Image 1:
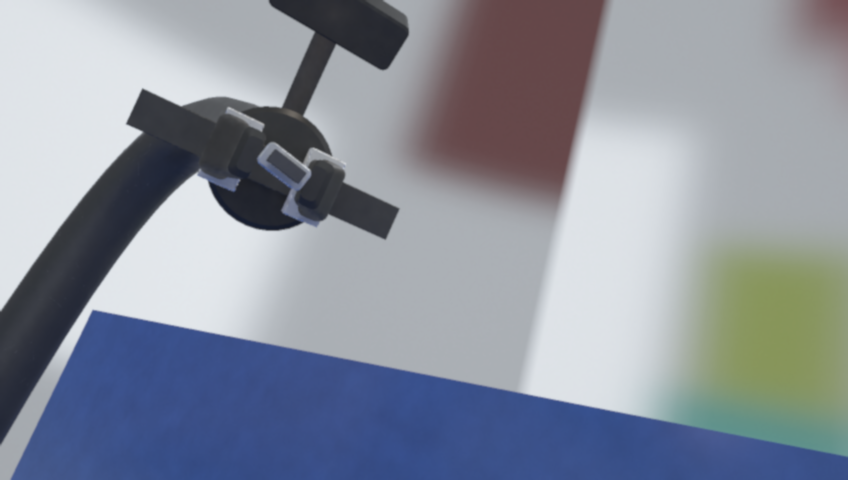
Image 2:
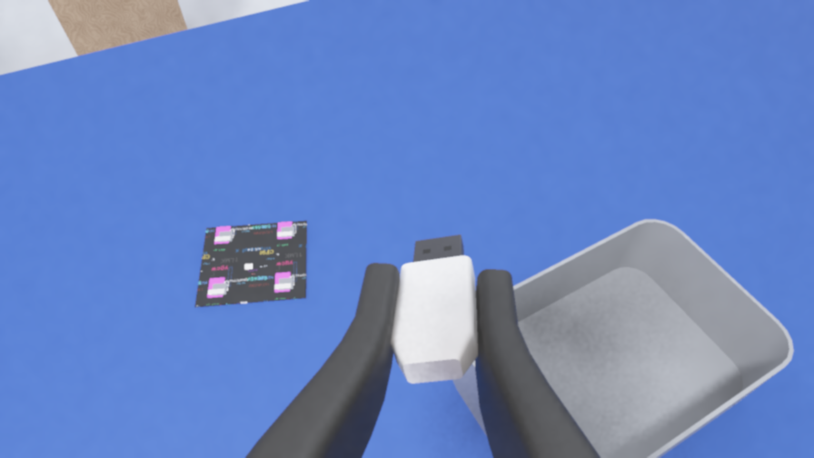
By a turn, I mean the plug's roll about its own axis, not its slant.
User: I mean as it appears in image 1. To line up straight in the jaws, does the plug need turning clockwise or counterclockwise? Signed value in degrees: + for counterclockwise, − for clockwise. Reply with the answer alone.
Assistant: +13
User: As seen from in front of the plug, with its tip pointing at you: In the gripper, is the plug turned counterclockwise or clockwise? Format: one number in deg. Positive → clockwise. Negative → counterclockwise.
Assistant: +13
